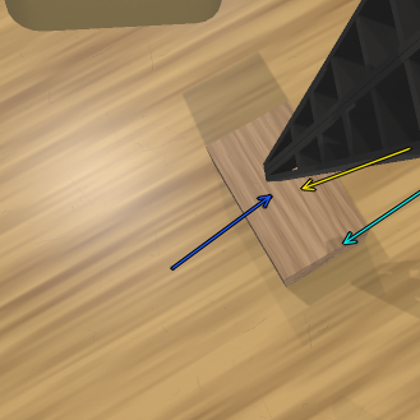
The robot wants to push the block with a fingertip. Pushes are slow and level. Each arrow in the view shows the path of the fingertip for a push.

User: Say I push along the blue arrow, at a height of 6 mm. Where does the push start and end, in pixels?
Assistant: From (172, 268) to (269, 196)

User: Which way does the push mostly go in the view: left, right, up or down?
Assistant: right

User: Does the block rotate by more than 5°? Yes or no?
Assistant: Yes
